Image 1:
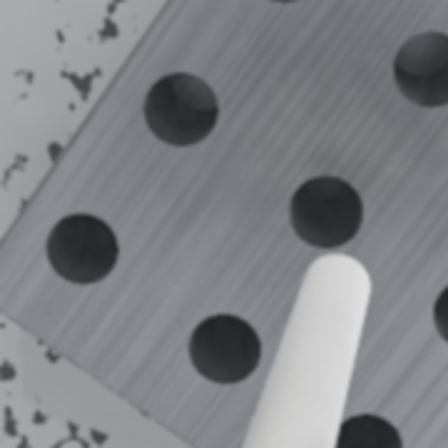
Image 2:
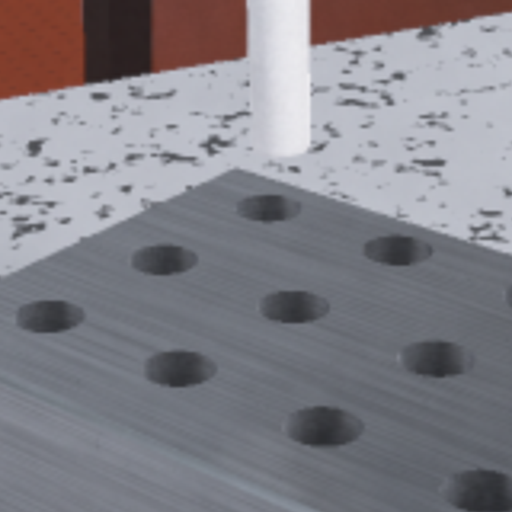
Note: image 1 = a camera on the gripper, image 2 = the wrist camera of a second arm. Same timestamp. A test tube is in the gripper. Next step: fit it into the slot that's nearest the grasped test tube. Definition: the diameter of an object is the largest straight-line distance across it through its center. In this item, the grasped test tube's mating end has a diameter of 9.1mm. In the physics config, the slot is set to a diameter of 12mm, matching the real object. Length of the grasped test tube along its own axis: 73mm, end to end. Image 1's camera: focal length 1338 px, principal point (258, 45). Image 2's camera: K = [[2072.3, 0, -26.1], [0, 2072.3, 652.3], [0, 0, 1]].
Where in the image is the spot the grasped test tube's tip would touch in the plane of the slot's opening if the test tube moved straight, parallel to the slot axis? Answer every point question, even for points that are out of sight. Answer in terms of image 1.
(339, 229)

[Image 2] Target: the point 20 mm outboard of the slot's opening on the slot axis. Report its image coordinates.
(297, 191)

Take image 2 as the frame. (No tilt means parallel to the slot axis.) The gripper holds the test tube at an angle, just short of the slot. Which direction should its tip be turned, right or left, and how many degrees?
Left, 3 degrees

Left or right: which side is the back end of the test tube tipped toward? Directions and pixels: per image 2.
Left

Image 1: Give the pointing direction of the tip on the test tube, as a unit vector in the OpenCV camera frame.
[0.17, -0.20, 0.97]

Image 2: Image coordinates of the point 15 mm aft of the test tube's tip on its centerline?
(278, 52)

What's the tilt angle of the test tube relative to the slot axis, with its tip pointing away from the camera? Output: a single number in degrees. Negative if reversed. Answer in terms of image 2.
-6

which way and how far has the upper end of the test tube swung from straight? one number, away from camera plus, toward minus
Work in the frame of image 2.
+6°

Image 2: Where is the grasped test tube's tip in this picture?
(281, 149)

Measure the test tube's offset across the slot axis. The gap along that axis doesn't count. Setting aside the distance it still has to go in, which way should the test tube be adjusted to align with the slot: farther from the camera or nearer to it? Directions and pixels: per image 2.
Farther

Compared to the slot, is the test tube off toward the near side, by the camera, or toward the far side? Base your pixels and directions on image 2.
Toward the near side, 2.1 mm.

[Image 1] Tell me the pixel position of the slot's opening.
(326, 212)

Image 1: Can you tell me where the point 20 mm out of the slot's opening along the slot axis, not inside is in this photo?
(323, 248)

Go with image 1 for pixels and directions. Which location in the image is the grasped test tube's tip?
(337, 283)

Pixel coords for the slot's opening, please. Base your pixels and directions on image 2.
(292, 306)

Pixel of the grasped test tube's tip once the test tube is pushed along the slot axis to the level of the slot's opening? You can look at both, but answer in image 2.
(275, 312)

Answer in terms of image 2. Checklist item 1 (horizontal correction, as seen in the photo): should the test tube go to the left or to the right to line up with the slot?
Right

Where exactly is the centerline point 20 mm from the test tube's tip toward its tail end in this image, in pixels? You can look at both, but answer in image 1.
(320, 342)

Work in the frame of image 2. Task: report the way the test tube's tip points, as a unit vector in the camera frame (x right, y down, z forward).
[0.10, 0.87, 0.49]
